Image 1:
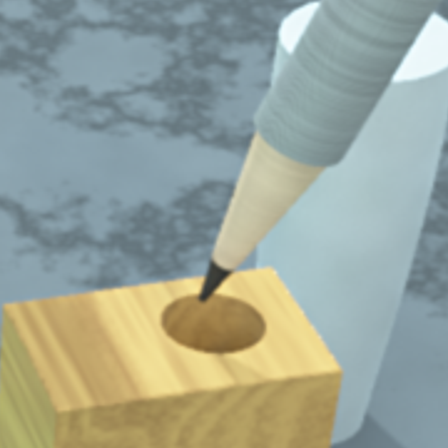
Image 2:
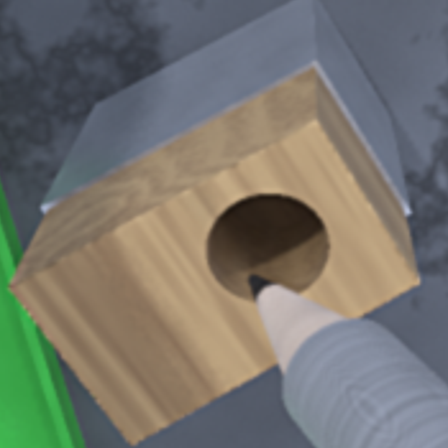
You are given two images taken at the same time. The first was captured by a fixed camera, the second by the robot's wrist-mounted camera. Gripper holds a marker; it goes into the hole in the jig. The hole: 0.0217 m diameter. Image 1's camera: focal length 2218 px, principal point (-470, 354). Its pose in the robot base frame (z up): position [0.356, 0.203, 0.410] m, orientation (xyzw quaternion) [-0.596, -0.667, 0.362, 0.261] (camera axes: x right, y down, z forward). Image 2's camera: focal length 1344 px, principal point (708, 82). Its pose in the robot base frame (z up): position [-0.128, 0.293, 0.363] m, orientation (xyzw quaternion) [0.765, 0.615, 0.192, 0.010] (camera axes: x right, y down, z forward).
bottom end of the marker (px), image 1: (202, 299)
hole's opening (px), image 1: (213, 323)
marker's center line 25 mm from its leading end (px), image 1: (255, 210)
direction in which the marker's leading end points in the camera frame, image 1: [-0.22, 0.70, 0.67]
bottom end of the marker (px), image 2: (252, 279)
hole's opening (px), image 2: (268, 248)
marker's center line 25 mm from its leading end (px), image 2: (300, 330)
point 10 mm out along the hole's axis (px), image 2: (267, 269)
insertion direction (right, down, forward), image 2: [-0.28, -0.25, 0.93]
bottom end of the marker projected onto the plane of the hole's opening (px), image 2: (254, 263)
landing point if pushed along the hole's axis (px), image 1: (198, 328)

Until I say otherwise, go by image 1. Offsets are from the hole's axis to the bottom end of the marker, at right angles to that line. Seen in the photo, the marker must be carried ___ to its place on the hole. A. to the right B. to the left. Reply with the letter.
A

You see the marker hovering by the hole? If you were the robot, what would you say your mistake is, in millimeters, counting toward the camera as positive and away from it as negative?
+2.5 mm

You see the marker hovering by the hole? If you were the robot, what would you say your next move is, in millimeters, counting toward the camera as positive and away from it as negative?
-2.5 mm

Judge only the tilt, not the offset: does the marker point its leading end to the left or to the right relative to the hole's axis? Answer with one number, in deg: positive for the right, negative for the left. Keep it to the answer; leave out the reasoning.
-19

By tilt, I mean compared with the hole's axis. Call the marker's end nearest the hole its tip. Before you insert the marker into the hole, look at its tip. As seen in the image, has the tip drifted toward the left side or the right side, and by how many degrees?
The left side, 19 degrees

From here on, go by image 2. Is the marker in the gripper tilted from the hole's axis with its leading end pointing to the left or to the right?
left

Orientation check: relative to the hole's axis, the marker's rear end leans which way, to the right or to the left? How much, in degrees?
right, 19°

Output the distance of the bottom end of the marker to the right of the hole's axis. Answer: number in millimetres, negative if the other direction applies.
-2.3

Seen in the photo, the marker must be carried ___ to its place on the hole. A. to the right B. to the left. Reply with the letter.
A
